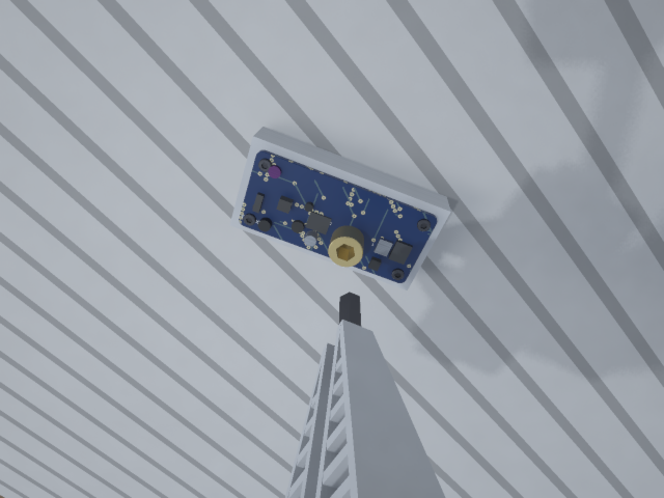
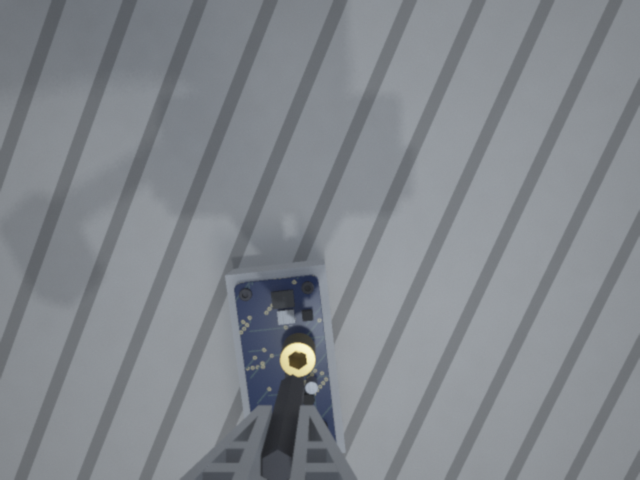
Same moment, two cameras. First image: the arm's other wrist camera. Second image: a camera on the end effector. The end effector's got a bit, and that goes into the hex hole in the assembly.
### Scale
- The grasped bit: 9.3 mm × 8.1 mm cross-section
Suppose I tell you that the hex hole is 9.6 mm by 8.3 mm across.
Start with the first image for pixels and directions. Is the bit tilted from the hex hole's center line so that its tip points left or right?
left
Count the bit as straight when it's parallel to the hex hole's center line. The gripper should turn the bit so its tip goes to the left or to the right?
So the tip goes to the right.
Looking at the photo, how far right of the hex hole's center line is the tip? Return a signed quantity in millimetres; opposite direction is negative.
+5
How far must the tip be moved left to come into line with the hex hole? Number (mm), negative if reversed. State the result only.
+5
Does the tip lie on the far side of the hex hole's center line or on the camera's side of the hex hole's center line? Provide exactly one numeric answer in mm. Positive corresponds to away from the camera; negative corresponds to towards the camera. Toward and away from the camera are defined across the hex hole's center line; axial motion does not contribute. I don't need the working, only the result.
+2
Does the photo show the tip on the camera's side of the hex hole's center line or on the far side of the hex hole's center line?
far side
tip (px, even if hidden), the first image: [350, 300]
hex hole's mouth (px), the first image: [345, 252]
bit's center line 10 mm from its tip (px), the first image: [350, 316]
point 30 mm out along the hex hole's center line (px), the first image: [338, 288]
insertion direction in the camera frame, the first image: [0.12, -0.49, 0.87]
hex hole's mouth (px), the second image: [297, 360]
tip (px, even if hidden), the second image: [292, 386]
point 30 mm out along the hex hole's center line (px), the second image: [293, 395]
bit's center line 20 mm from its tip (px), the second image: [287, 414]
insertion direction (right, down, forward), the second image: [-0.02, -0.09, 1.00]
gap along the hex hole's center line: 34 mm
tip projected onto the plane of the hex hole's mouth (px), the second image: [297, 348]
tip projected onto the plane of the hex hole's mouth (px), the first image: [356, 257]
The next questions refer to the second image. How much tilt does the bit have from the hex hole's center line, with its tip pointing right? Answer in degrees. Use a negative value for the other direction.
+1.5
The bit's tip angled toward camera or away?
away
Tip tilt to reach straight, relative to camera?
5.2° toward the camera.
